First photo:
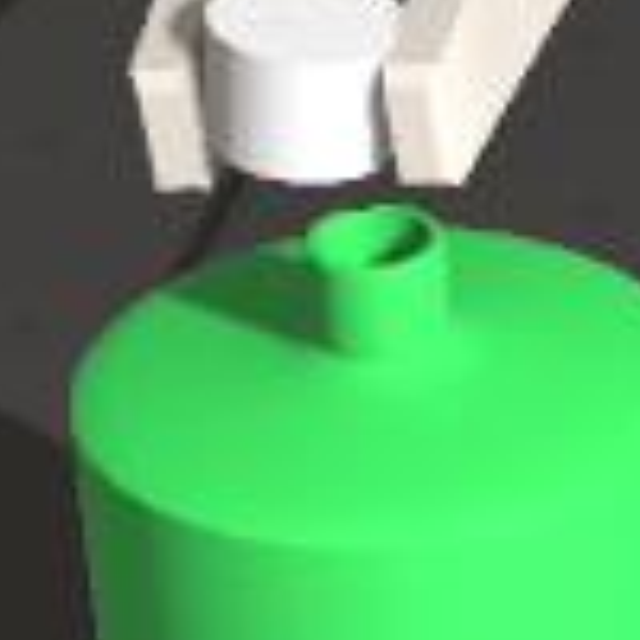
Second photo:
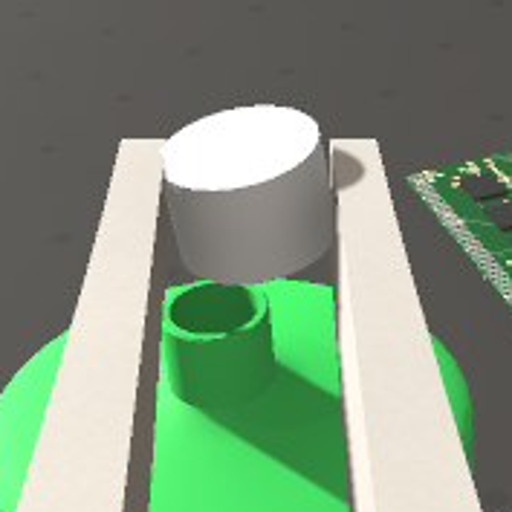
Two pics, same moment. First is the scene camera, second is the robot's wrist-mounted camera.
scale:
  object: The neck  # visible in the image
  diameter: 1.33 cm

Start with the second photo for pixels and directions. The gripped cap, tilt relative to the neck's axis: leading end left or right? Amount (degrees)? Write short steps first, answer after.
Leading end at (259, 240)
10 mm back along its center line: (242, 166)
If it were straight, that would be at (251, 165)
The difference has a component of 9.5 px left
At about 8.86 px/mm, that's 9.5 / 8.86 = 1.1 mm
Its top leans asin(1.1 / 10) = 6° that way, so its leading end points right
Final answer: 6° right
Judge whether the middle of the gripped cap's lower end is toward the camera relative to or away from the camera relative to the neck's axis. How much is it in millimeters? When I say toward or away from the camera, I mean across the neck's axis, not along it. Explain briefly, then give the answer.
The second photo: leading end at (259, 240), neck at (214, 307)
The first photo: leading end at (303, 135), neck at (373, 237)
Let g be the gap along the axis, d the offset away from the second photo's camera, and s the offset to the right in the second photo
s ≈ 6.1 mm
In the second photo it looks 7.1 mm out along the axis: 0.83 g + 0.56 d - 0.01 s = 7.1
In the first photo it looks 9.9 mm out along the axis: 0.87 g - 0.48 d + 0.09 s = 9.9
Solving: g = 9.8 mm, d = -1.7 mm
Final answer: 1.7 mm toward
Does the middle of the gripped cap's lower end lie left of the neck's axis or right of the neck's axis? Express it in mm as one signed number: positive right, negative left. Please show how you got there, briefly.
Leading end at (259, 240), neck at (214, 307)
Gap along the axis ≈ 9.8 mm
Pushed straight on, it lands at (266, 310)
Its miss has a component of 51.6 px right
Scale that way ≈ 8.4 px/mm
Offset = 51.6 / 8.4 = 6.1 mm
Final answer: 6.1
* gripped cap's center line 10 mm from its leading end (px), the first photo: (305, 42)
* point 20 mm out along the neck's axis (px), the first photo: (357, 49)
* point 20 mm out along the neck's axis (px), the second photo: (196, 162)
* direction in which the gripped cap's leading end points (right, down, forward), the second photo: [0.19, 0.86, 0.47]
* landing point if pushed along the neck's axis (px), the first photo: (312, 226)
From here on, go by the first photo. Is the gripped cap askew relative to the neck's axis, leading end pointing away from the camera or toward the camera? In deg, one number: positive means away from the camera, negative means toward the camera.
1
